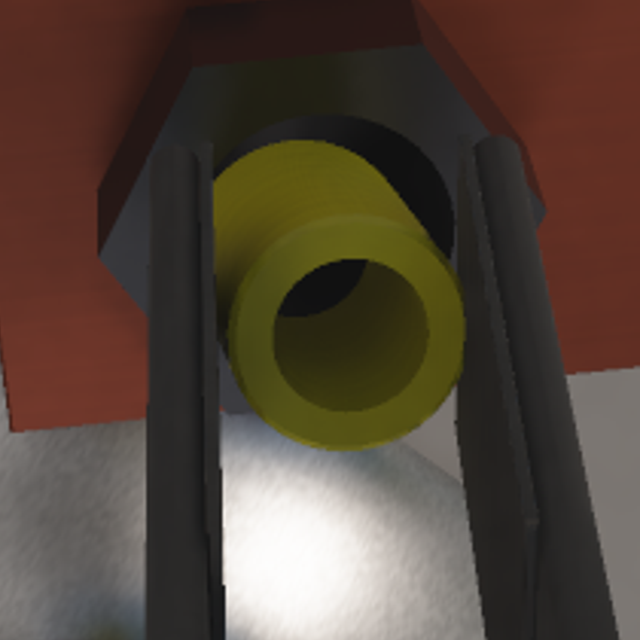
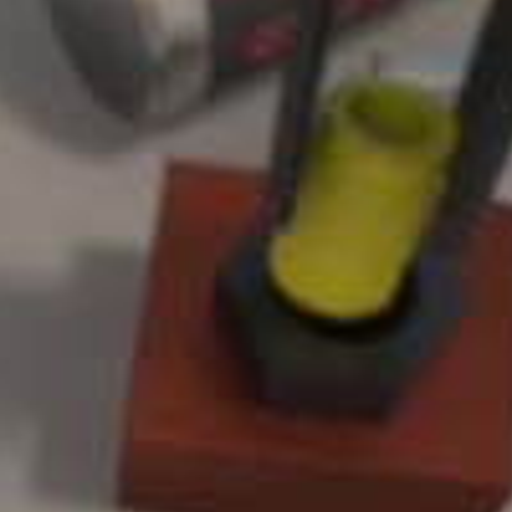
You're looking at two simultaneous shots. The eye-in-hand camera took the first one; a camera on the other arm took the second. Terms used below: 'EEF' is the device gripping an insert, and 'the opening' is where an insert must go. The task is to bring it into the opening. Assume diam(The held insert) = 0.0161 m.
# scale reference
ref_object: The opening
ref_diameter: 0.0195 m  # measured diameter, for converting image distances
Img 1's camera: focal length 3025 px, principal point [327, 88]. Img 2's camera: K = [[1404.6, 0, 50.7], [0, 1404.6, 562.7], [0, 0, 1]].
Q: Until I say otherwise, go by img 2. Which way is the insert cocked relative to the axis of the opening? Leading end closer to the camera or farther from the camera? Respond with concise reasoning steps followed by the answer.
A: Leading end at [332, 269]
20 mm back along its center line: [382, 143]
If it were straight, that would be at [364, 167]
The difference has a component of 31.0 px farther from the camera
At about 6.88 px/mm, that's 31.0 / 6.88 = 4.5 mm
Its tail end leans asin(4.5 / 20) = 13° that way, so its leading end points closer to the camera
=> Closer

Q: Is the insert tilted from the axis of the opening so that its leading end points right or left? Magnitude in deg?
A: Left, 3°
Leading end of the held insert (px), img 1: [298, 248]
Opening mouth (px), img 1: [323, 234]
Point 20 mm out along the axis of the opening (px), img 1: [345, 367]
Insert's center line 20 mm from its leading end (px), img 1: [342, 321]
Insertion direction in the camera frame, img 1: [-0.08, -0.40, 0.91]
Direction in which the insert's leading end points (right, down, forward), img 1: [-0.15, -0.19, 0.97]
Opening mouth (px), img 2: [344, 281]
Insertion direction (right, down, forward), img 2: [0.00, 0.40, 0.92]
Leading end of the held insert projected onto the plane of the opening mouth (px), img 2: [329, 278]
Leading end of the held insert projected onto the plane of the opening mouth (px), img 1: [296, 235]

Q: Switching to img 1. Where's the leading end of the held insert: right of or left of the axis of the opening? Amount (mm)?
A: Left, 1.9 mm

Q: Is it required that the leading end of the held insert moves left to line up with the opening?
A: No
